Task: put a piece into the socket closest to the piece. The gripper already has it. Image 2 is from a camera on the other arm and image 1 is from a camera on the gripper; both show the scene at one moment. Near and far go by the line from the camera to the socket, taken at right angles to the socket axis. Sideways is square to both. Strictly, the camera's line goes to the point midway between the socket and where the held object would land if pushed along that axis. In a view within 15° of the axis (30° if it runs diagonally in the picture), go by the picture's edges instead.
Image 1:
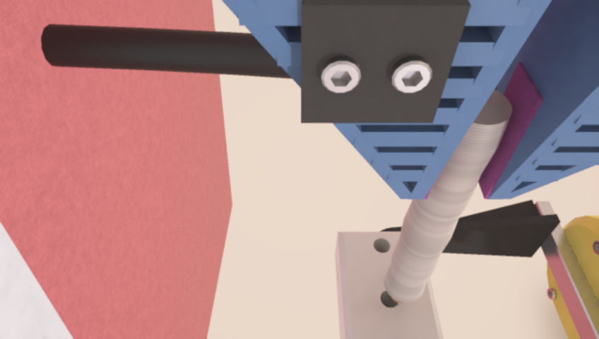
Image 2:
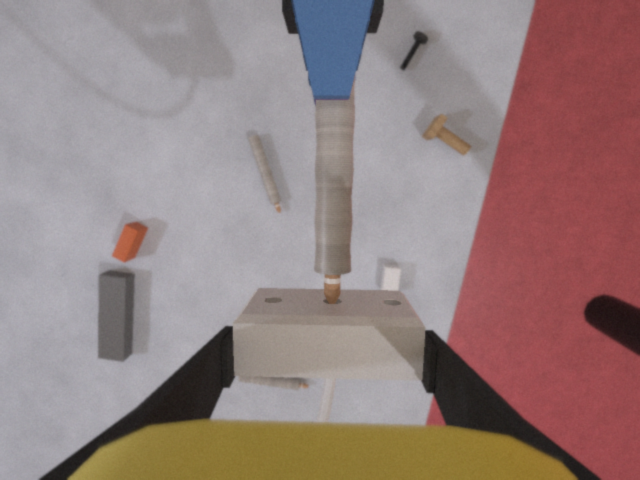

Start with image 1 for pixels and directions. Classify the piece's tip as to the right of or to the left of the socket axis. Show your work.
Tip at x=397, y=298, socket at x=389, y=298
Gap along the axis ≈ 0.2 mm
Pushed straight in, it lands at x=397, y=299
Its miss has a component of 7.2 px to the right
Scale that way ≈ 3.22 px/mm
Offset = 7.2 / 3.22 = 2.2 mm
Final answer: Right
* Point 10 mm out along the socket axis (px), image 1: x=394, y=285
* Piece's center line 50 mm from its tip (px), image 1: x=434, y=209
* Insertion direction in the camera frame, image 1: [0.00, 0.65, 0.76]
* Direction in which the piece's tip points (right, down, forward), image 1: [0.00, 0.65, 0.76]
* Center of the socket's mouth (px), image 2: x=332, y=301
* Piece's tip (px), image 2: x=332, y=303
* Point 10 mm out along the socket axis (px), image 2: x=333, y=272
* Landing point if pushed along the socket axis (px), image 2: x=332, y=303
